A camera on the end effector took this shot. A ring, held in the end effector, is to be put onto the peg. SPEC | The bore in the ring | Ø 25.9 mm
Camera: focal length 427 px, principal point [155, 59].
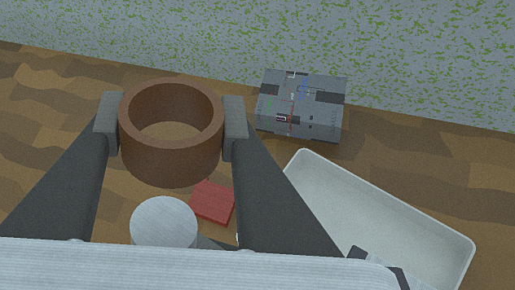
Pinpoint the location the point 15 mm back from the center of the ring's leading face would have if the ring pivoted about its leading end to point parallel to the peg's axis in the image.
[170, 114]

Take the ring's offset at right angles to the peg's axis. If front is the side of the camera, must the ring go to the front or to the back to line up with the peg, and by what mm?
To the front, 7.7 mm.

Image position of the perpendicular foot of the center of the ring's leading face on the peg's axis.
[163, 167]

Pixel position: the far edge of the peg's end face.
[163, 196]

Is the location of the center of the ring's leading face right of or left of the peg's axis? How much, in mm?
Right, 2.4 mm

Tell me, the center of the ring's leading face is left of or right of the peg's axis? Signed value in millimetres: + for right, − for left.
+2.4

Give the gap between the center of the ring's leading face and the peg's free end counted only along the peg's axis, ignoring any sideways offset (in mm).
29.7 mm

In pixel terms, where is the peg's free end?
[163, 224]

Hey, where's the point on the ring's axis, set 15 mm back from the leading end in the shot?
[170, 114]

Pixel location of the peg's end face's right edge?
[197, 224]

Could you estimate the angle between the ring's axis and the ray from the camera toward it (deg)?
43.2 deg

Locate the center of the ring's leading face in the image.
[170, 148]

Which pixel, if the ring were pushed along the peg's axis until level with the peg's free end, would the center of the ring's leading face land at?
[170, 205]

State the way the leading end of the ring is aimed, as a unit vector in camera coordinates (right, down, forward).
[0.02, 0.82, 0.57]
